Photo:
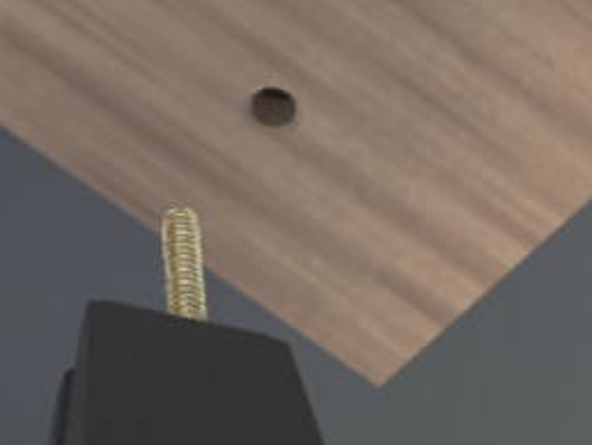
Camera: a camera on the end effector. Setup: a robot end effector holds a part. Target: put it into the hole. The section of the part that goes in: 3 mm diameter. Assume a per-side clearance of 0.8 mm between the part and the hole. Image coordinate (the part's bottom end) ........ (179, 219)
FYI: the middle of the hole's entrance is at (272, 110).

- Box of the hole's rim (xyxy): [248, 90, 296, 130]
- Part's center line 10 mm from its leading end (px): (186, 308)
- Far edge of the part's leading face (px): (177, 232)
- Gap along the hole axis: 19 mm
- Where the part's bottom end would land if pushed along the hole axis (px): (207, 90)
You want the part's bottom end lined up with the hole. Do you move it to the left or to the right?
Right
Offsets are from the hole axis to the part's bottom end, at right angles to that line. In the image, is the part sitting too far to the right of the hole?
No
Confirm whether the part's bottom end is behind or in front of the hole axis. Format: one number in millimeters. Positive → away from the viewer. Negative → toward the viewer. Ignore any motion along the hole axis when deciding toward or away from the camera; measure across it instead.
-1
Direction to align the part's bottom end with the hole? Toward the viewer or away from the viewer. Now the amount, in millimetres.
Away, 1 mm
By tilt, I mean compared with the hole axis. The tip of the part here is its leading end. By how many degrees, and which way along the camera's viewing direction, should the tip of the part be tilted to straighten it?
2.3° away from the camera
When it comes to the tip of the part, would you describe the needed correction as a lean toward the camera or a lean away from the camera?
Away
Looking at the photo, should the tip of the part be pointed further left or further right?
It should be pointed further right.
